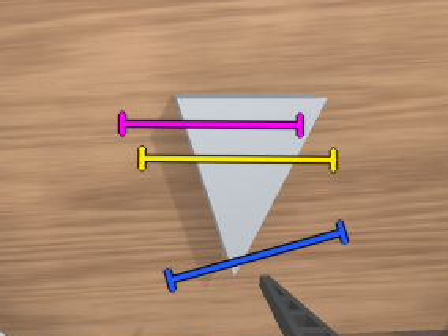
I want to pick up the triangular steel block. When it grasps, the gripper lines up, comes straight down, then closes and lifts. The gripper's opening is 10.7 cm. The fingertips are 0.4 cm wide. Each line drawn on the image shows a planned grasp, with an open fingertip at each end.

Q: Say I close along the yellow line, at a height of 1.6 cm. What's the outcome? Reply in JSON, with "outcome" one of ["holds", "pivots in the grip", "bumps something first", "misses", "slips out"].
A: {"outcome": "holds"}
